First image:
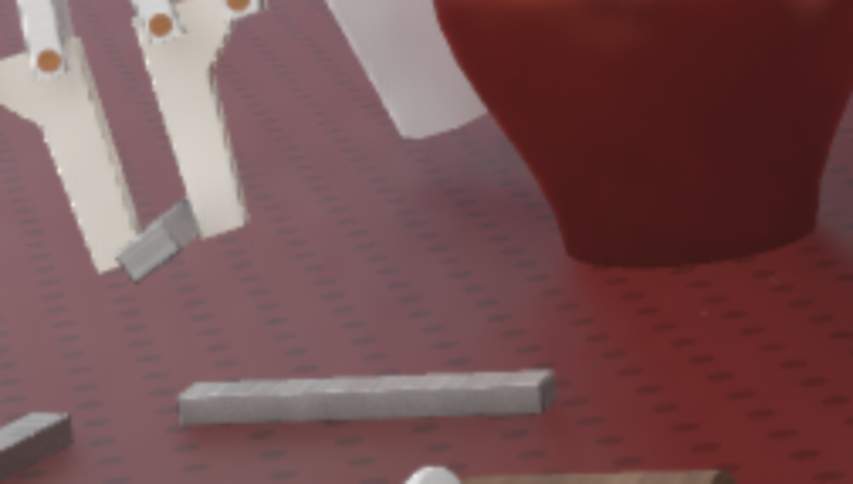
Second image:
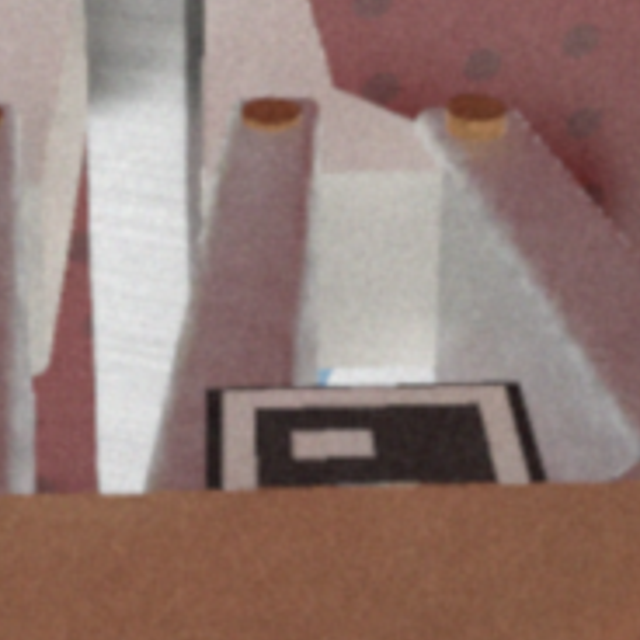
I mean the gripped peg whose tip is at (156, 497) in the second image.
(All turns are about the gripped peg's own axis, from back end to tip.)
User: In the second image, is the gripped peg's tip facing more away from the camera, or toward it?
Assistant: away

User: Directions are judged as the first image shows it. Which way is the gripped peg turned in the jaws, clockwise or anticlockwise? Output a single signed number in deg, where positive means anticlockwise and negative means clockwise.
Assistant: 18

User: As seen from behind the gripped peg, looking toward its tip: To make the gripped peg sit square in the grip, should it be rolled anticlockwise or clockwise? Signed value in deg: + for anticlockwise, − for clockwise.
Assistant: 18

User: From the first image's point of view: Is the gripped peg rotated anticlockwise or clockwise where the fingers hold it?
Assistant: anticlockwise

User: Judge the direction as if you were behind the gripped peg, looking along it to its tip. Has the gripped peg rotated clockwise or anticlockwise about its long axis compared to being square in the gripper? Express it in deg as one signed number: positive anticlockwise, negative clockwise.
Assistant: -18
